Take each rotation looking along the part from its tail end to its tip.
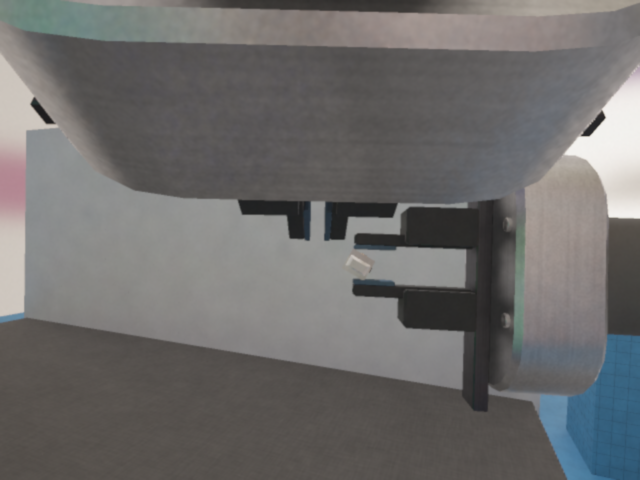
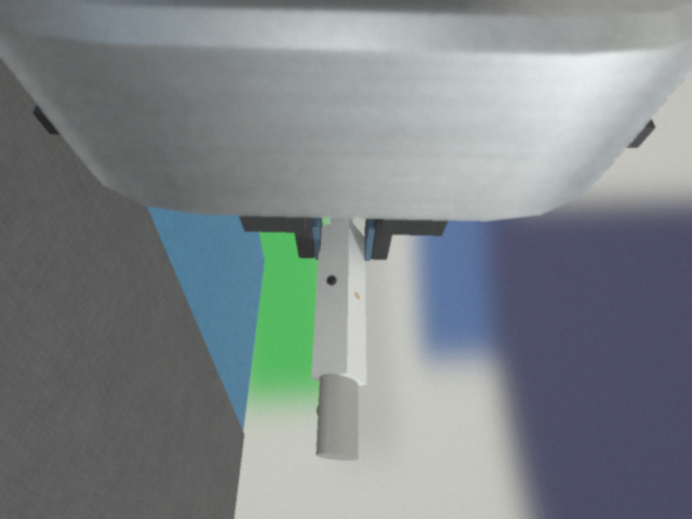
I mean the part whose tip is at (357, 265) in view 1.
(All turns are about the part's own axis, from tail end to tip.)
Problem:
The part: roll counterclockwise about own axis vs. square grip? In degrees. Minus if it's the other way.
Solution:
28
